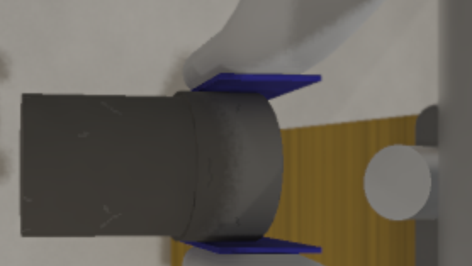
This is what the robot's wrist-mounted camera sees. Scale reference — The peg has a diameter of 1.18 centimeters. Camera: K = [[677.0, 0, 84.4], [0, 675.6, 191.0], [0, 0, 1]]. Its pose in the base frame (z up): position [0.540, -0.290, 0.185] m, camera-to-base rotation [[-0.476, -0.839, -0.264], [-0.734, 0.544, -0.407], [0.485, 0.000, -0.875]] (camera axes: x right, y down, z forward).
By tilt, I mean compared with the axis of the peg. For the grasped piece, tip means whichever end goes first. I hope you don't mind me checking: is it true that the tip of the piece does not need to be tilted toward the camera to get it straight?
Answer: Yes

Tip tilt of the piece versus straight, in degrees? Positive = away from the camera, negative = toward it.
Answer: -22°

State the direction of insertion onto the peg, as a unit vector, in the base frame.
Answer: [-0.54, -0.84, 0.00]

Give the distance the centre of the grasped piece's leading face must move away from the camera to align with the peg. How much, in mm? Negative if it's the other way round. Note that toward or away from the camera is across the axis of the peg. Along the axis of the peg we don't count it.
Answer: 0.9

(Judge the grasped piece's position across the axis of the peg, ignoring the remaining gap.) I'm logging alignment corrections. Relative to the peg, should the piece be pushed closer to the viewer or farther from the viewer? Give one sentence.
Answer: It should be pushed farther from the viewer.

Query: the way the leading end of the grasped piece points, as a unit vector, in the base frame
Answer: [-0.51, -0.78, 0.37]

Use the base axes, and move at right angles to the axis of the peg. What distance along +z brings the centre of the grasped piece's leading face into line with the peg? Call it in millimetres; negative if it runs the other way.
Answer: -1.0
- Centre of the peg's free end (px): (396, 182)
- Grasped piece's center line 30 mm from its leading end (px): (27, 165)
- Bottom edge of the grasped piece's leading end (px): (252, 240)
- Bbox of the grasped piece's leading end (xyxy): [229, 92, 284, 241]
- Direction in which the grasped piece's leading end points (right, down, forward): [0.99, 0.00, 0.12]
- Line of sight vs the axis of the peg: 36°
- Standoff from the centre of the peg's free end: 30.3 mm
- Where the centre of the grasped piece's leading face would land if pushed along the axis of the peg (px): (401, 170)
